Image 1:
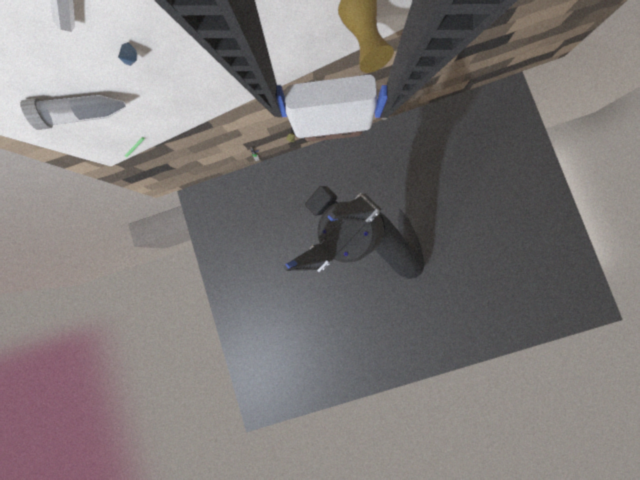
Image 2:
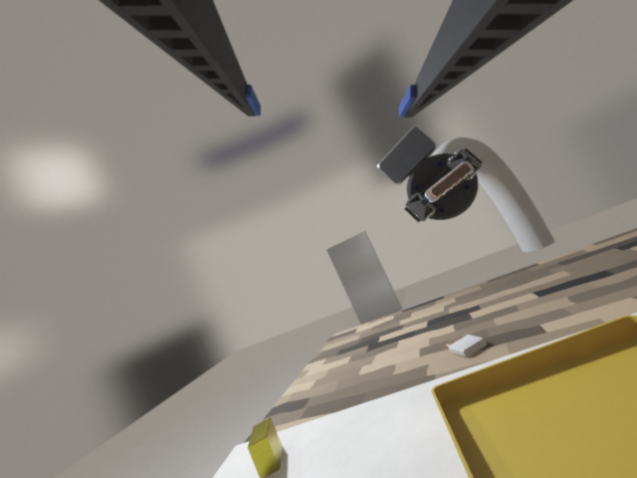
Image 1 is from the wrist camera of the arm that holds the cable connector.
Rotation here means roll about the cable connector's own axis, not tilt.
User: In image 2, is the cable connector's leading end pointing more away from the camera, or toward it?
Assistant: Toward
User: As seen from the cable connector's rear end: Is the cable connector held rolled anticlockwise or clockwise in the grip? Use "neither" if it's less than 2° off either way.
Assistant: Anticlockwise
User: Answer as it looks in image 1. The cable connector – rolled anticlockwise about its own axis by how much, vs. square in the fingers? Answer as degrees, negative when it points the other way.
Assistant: +6
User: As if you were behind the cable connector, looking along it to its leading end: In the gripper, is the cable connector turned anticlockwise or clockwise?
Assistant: Anticlockwise
